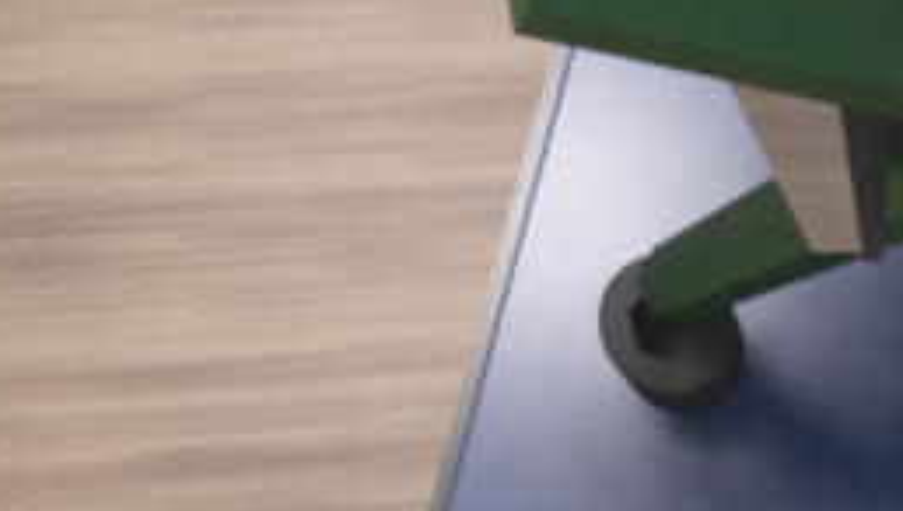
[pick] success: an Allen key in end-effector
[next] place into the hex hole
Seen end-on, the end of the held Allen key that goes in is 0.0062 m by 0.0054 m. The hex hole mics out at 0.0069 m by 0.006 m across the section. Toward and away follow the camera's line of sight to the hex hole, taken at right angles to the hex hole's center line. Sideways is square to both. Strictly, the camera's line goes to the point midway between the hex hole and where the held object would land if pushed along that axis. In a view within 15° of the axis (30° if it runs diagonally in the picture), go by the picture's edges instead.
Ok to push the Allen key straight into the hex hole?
No. Tilt the Allen key's upper end 17° to the left and 19° away from the viewer, pivoting on its tip. Roll it 18° clockwise, as seen from its upper end. Shift the Allen key 1.9 mm to the left and 2.1 mm toward the viewer. Then slide it straight in.

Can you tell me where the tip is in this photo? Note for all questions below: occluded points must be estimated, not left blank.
(671, 285)

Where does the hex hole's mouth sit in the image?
(667, 323)

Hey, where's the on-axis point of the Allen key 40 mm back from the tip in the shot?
(857, 197)

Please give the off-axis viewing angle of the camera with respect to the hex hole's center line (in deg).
17°

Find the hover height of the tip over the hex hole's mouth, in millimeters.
1.2 mm

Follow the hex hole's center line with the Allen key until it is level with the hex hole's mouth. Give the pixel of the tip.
(673, 290)

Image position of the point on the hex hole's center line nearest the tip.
(664, 319)
